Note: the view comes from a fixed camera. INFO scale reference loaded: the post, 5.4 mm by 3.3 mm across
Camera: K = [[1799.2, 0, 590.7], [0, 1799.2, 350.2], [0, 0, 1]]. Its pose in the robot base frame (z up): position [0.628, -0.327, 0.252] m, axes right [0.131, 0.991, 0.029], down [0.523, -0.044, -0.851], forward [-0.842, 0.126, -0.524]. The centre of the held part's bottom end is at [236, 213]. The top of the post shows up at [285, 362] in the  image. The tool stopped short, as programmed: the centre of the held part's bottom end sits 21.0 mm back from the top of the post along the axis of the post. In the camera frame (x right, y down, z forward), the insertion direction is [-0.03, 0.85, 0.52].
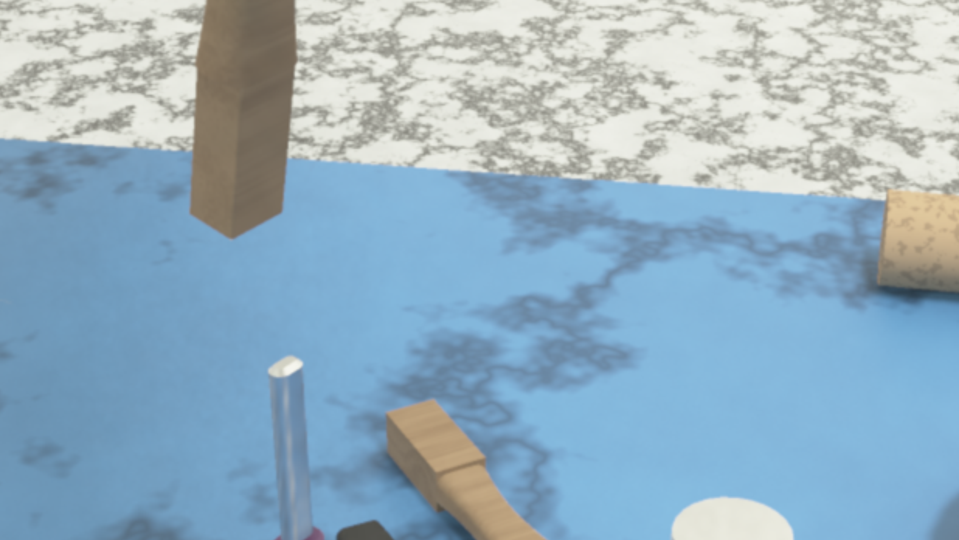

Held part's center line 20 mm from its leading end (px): [245, 87]
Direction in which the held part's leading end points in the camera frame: [-0.18, 0.76, 0.62]
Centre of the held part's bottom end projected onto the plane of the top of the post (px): [247, 345]
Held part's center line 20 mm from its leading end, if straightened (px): [224, 76]
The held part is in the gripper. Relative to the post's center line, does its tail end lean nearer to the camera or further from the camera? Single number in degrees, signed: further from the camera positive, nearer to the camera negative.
-9
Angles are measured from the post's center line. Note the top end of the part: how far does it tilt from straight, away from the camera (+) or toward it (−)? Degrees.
-9°
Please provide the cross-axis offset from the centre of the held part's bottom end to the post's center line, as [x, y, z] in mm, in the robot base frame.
[4.9, 5.3, 0.0]
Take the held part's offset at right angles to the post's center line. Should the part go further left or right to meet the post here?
right
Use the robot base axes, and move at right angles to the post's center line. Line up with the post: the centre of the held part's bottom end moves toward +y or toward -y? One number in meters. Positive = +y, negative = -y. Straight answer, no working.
0.005
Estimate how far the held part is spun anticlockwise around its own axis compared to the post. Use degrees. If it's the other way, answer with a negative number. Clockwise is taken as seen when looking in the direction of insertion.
0
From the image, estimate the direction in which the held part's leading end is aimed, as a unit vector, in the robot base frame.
[-0.15, -0.13, -0.98]
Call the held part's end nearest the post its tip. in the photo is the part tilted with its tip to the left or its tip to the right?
left
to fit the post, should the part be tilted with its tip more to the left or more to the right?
right
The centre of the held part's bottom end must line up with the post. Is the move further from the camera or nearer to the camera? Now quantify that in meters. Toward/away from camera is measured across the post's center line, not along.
Nearer, 0.005 m
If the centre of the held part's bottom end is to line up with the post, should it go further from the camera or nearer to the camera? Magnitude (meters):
Nearer, 0.005 m
